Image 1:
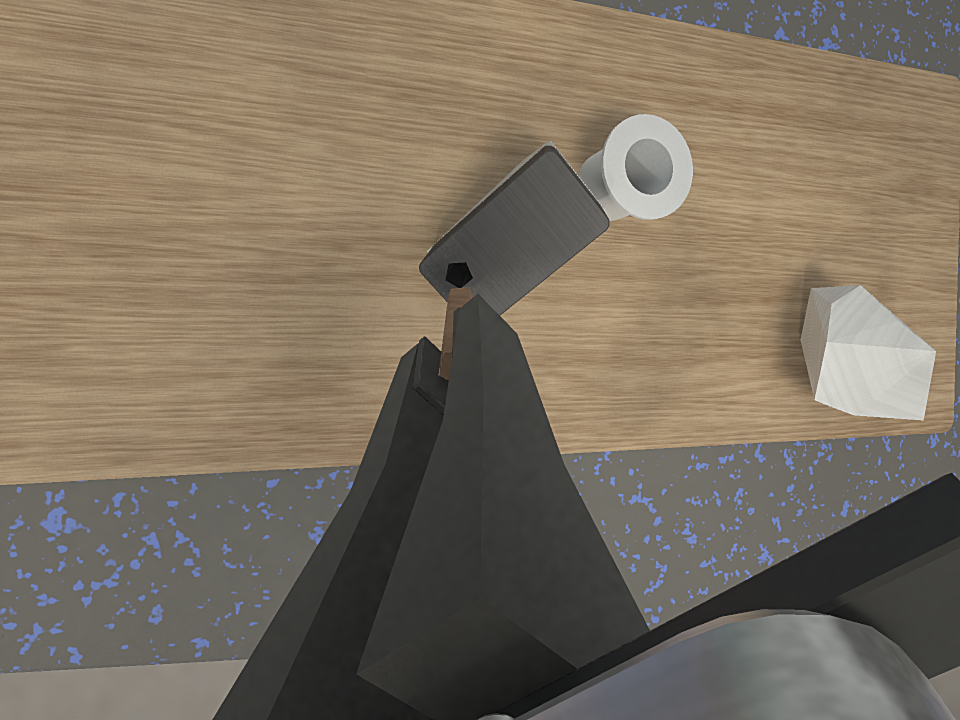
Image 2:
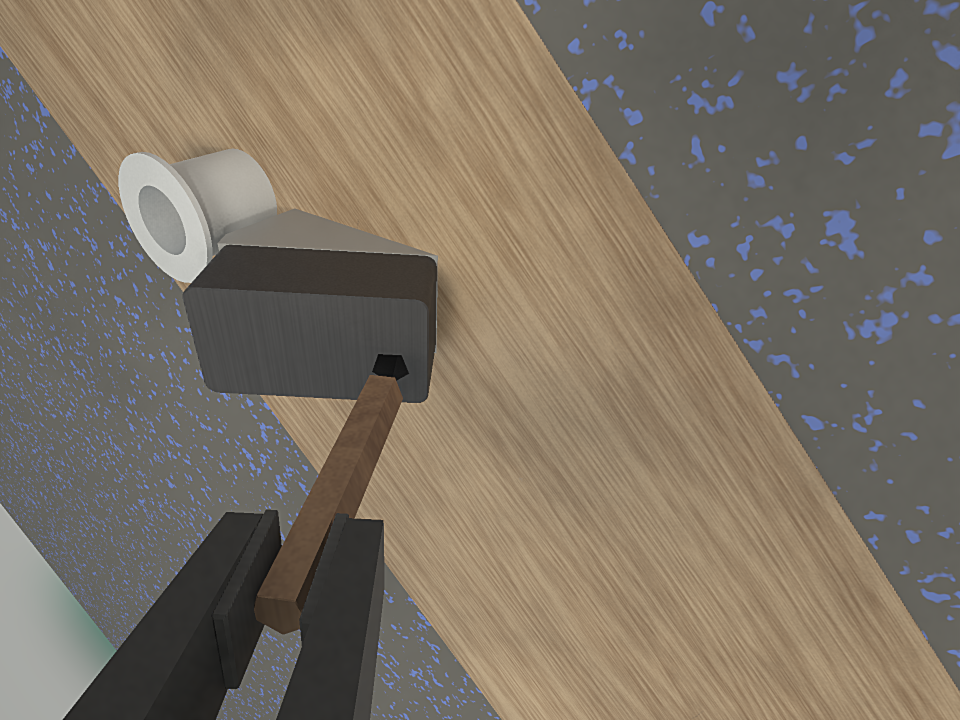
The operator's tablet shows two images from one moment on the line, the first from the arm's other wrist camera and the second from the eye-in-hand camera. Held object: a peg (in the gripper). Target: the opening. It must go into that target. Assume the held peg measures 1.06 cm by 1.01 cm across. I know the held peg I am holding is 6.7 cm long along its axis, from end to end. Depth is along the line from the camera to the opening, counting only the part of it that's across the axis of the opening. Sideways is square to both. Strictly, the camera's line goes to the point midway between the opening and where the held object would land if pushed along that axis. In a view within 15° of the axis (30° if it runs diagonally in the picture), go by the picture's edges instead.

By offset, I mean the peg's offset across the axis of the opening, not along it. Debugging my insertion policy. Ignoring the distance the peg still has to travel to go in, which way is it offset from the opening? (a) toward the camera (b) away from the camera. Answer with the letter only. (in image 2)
a

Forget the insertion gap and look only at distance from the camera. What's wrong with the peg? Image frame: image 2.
Too close to the camera.

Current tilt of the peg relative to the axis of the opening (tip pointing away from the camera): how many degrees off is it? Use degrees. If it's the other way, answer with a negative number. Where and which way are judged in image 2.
0.9

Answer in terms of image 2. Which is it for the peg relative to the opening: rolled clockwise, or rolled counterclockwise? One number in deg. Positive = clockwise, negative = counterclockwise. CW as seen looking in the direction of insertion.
0.0
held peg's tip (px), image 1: x=461, y=300
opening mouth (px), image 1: x=458, y=274
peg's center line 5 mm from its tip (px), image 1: x=460, y=303
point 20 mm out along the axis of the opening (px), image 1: x=451, y=289
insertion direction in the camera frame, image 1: [0.09, -0.39, 0.92]
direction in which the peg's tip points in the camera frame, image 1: [-0.02, -0.35, 0.94]
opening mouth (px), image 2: x=390, y=367
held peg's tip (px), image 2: x=383, y=390
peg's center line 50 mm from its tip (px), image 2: x=314, y=539
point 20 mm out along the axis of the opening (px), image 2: x=379, y=412
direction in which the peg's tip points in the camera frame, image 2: [0.13, -0.53, 0.84]
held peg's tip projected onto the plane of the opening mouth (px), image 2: x=392, y=352
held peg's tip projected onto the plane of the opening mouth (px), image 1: x=466, y=286
